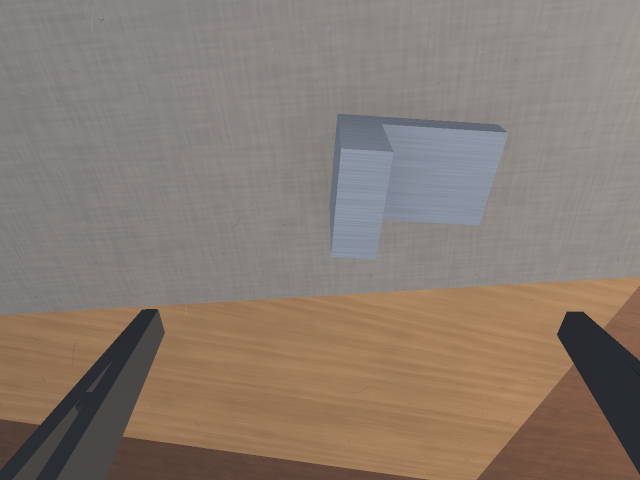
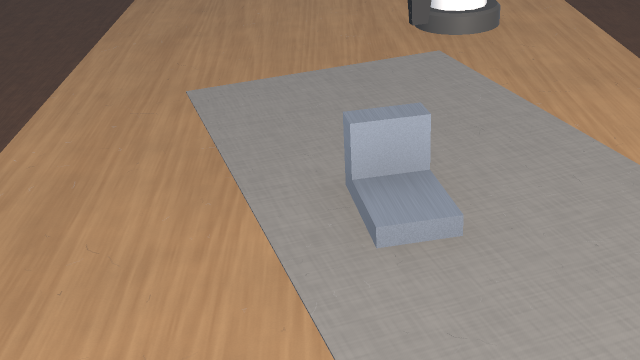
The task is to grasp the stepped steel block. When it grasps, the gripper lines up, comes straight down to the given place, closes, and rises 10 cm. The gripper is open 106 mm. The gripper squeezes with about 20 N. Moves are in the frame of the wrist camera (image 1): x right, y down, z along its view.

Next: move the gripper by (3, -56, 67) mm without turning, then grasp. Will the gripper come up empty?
No

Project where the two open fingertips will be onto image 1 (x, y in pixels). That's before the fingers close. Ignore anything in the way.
(228, 161) and (473, 161)

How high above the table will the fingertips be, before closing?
30 mm

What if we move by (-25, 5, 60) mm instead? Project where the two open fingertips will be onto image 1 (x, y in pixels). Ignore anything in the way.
(158, 303) and (414, 305)

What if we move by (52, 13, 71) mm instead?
(342, 317) and (583, 318)
